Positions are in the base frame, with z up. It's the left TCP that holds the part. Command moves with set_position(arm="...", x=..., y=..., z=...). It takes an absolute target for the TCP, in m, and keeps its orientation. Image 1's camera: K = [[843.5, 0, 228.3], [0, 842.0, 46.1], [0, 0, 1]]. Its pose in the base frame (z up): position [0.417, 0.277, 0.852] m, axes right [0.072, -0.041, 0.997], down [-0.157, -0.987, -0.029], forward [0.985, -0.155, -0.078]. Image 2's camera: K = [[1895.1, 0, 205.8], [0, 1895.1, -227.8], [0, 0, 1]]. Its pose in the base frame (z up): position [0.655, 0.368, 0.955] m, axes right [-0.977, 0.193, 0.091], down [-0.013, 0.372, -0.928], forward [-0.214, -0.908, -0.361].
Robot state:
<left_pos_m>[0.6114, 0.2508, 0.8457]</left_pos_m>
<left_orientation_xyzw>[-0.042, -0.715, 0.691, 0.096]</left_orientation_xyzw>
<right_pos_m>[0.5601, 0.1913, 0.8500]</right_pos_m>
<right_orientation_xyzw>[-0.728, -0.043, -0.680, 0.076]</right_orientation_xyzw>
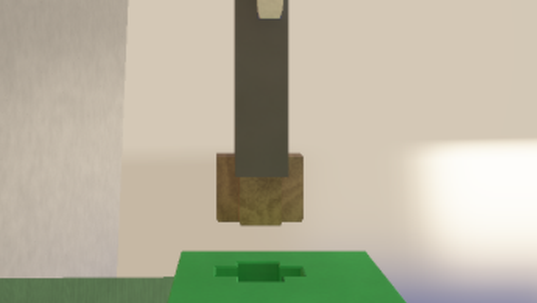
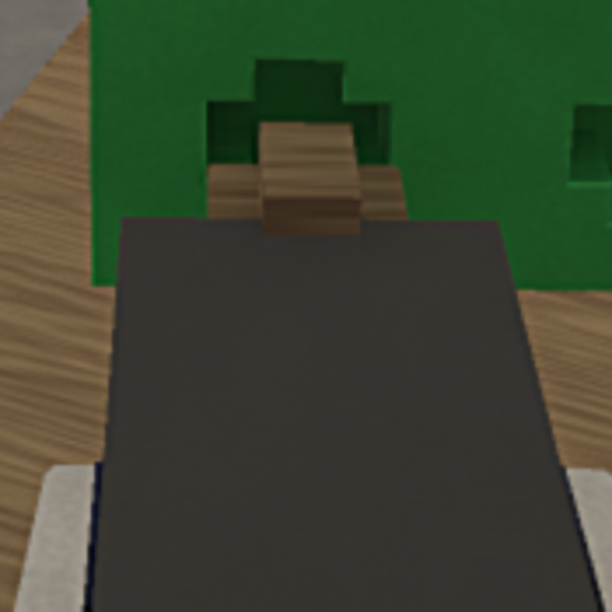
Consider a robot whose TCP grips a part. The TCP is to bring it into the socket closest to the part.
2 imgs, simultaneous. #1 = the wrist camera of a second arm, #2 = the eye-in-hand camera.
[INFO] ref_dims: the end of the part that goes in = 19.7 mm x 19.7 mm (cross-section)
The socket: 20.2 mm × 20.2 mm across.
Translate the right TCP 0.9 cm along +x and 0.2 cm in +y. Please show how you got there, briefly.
Now at [0.5601, 0.1913, 0.8500]
Move by [0.0090, 0.0020, 0.0000]
x: 0.5601 + 0.0090 = 0.5691
y: 0.1913 + 0.0020 = 0.1933
z: 0.8500 + 0.0000 = 0.8500
Answer: set_position(arm="right", x=0.5691, y=0.1933, z=0.8500)
